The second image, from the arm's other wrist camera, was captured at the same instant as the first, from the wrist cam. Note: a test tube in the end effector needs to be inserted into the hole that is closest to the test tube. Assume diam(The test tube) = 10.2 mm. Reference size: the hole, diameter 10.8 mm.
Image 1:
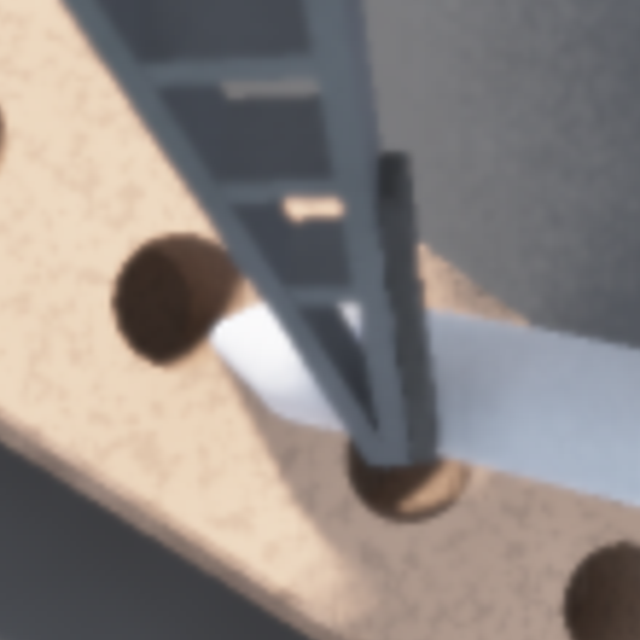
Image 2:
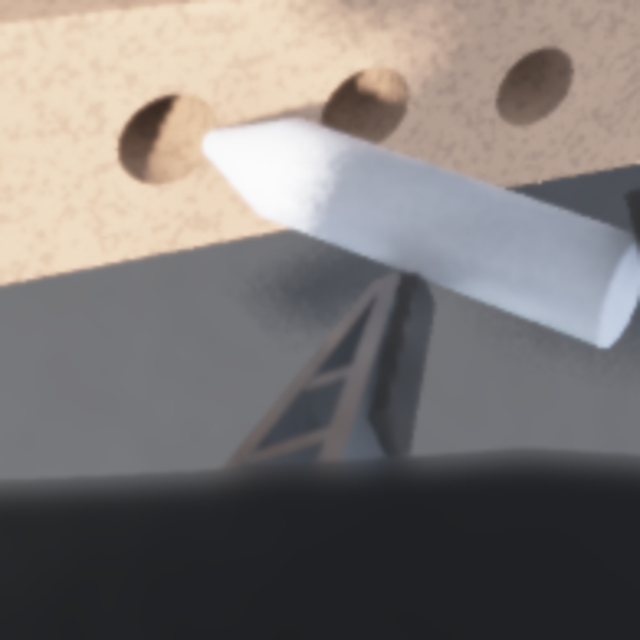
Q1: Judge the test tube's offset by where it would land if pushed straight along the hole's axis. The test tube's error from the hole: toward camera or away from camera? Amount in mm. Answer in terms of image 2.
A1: Away from camera, 3 mm.

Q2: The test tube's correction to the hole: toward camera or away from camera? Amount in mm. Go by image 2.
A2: Toward camera, 3 mm.

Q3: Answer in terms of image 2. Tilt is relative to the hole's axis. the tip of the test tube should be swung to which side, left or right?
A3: right

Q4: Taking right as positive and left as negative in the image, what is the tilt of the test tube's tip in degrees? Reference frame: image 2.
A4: -28.2°

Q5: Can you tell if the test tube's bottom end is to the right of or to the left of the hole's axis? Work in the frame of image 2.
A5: Right

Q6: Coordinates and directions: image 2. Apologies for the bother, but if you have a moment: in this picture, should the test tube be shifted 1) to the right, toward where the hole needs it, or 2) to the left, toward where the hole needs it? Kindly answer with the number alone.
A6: 2
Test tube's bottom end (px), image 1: (225, 337)
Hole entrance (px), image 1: (179, 301)
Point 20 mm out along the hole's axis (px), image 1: (242, 296)
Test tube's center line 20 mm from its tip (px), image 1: (410, 376)
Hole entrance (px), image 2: (168, 139)
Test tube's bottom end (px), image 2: (211, 142)
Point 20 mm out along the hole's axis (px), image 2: (246, 260)
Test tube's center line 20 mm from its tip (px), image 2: (375, 202)
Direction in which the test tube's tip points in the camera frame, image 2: [-0.89, -0.32, 0.33]
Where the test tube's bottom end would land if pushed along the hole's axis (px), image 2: (208, 137)
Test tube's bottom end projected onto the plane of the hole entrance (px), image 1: (222, 337)

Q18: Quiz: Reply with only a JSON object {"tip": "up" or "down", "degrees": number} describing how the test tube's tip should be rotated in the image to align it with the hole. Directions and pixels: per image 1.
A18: {"tip": "down", "degrees": 8.6}

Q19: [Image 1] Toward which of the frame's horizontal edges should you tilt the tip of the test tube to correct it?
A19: Toward the bottom edge
